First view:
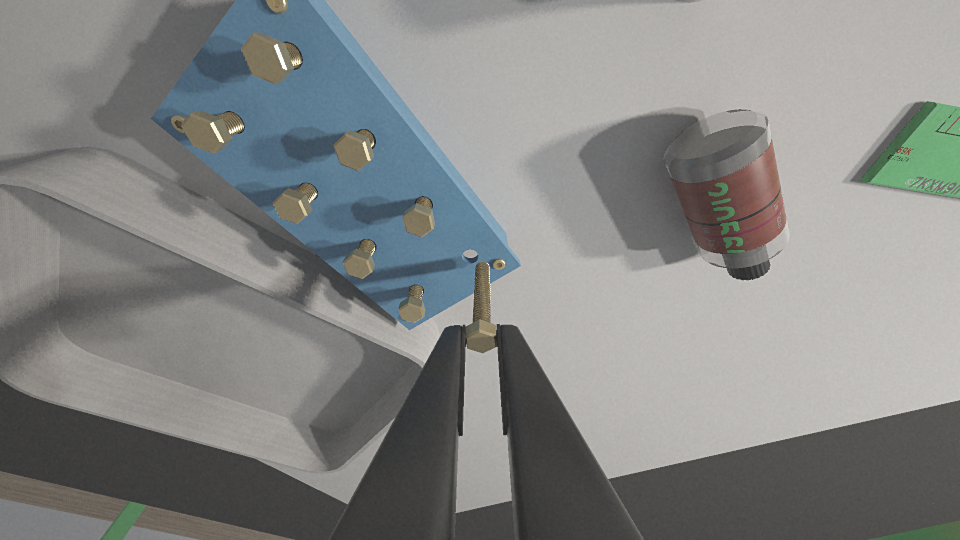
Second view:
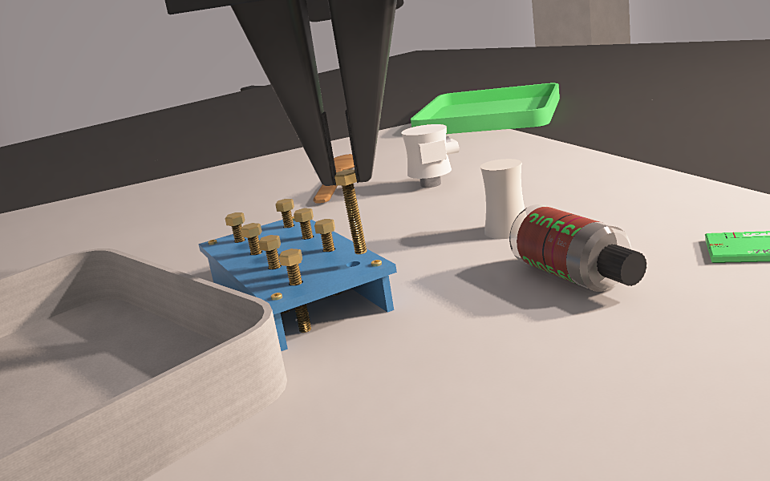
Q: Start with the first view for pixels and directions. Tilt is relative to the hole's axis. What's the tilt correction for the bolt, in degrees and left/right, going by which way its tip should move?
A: 2° left
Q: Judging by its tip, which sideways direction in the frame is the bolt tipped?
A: Right
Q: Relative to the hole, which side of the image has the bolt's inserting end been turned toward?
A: Right
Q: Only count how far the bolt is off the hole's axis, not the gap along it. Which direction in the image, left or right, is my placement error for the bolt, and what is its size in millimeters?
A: Right, 4.1 mm
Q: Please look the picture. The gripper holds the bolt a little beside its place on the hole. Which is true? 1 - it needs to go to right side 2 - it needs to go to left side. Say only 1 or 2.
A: 2
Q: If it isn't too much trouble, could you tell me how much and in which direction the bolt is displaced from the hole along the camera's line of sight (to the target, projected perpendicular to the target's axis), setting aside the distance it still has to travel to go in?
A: 1.0 mm away from the camera
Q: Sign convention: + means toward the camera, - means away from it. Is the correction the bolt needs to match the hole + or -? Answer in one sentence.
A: The correction is +.
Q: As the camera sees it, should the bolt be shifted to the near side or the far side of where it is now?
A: the near side
